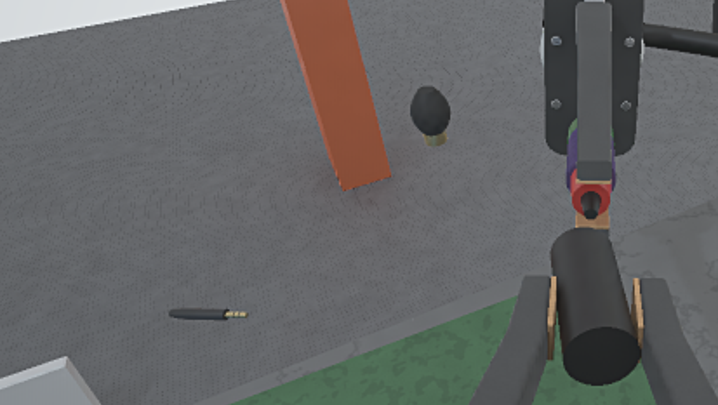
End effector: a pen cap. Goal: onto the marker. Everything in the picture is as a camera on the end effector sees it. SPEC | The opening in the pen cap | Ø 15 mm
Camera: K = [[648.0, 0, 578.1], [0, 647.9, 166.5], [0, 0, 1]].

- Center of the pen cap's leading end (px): [581, 252]
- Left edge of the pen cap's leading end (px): [550, 254]
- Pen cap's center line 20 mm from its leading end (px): [590, 298]
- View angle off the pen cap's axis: 36 deg
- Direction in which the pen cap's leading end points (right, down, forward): [-0.11, -0.46, 0.88]
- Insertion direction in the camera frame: [0.02, -0.46, 0.89]
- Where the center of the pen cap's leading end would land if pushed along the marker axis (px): [582, 202]
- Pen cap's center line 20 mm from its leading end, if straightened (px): [580, 298]
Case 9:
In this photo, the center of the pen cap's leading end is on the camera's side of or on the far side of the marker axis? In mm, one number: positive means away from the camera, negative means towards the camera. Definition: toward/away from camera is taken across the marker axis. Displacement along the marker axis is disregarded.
-4.4
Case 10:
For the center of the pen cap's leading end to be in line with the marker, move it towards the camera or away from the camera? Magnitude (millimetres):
4.4 mm away
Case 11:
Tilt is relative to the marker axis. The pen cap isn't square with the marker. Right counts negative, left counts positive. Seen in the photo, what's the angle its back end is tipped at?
-7°
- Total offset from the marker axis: 5.2 mm
